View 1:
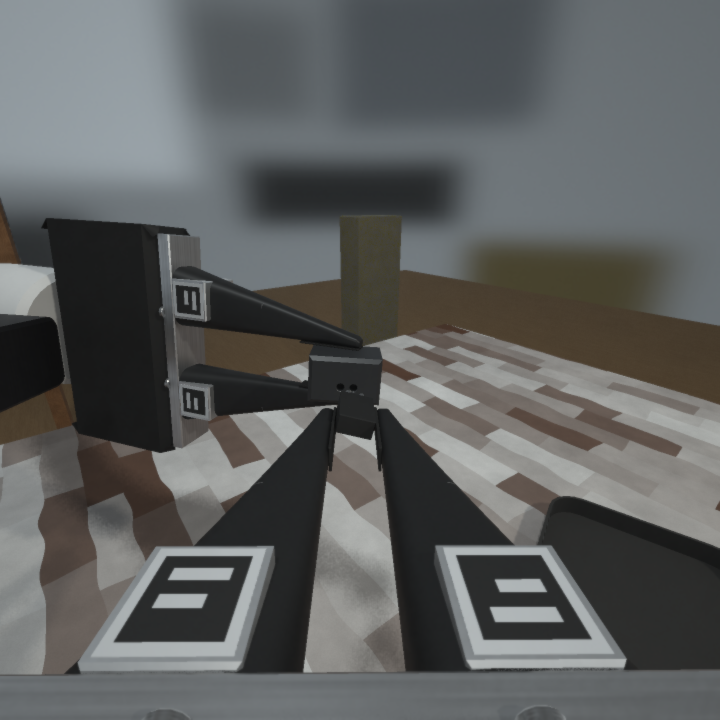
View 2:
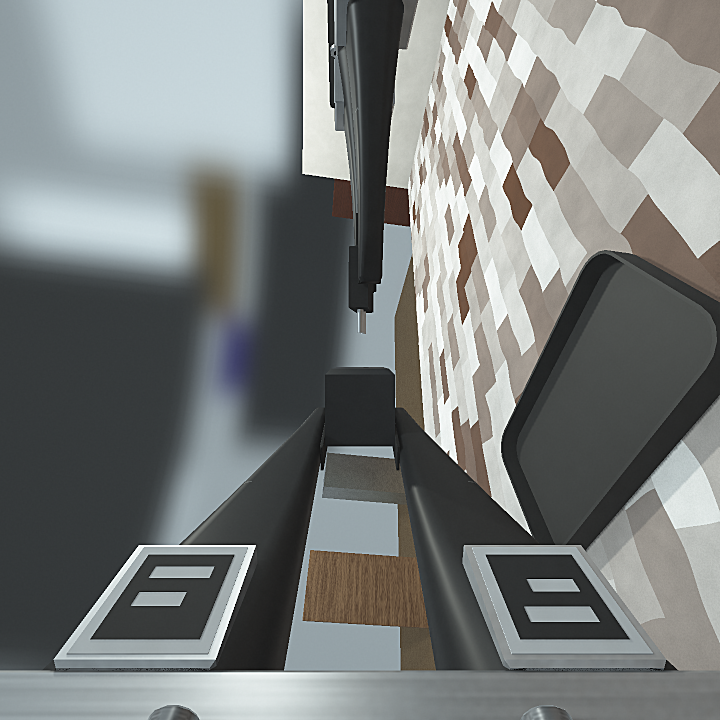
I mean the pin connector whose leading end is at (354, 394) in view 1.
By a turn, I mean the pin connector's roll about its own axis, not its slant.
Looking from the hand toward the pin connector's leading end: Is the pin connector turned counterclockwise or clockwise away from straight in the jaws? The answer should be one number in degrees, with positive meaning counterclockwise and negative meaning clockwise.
-14.3
